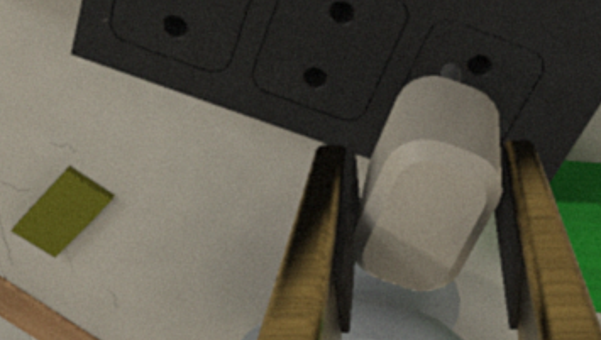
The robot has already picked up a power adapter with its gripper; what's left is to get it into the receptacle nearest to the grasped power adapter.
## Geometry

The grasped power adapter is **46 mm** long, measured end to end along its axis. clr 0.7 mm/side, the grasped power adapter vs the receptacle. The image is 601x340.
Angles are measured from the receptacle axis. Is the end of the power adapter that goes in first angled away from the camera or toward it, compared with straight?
away
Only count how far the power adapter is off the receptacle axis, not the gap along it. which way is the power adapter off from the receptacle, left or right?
left
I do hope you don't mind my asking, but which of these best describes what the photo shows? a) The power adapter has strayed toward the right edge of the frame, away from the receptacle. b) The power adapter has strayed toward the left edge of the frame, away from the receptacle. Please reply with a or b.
b
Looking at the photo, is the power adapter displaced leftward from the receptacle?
Yes
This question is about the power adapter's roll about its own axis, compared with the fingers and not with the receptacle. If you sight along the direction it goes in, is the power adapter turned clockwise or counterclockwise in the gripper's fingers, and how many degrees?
Clockwise, 23 degrees
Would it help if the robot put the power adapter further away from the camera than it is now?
Yes
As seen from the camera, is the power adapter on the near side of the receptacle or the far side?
near
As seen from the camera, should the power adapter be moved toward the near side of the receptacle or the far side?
far
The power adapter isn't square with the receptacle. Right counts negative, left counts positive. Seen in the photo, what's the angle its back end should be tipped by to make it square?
-2°
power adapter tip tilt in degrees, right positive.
2
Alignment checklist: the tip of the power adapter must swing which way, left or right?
left
